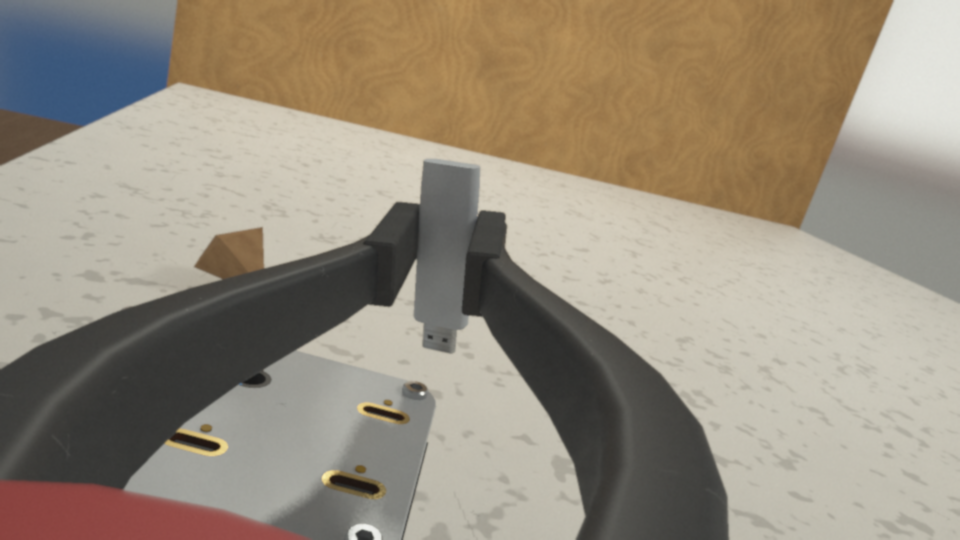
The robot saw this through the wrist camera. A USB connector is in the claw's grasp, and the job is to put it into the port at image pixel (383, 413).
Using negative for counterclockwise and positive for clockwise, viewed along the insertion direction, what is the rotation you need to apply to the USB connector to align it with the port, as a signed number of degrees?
-13°
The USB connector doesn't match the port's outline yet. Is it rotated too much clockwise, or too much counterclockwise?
It's rotated too much clockwise.
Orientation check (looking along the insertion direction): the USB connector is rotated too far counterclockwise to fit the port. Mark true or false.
False
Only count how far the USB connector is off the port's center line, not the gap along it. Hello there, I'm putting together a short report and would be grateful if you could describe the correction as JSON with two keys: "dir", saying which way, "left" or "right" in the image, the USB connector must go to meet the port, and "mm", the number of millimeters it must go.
{"dir": "left", "mm": 8}
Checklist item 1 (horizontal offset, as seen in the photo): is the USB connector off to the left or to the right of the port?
Right
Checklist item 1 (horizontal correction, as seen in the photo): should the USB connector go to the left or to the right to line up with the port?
Left
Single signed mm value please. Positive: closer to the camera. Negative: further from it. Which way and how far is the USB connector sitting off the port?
-22
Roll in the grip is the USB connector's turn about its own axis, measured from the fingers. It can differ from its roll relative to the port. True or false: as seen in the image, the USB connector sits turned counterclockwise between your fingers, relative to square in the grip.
False
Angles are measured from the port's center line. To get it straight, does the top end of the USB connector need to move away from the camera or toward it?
Away
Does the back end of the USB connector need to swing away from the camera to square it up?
Yes
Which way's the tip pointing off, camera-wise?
Away from the camera.
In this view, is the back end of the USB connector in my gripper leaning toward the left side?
Yes
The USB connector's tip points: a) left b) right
b
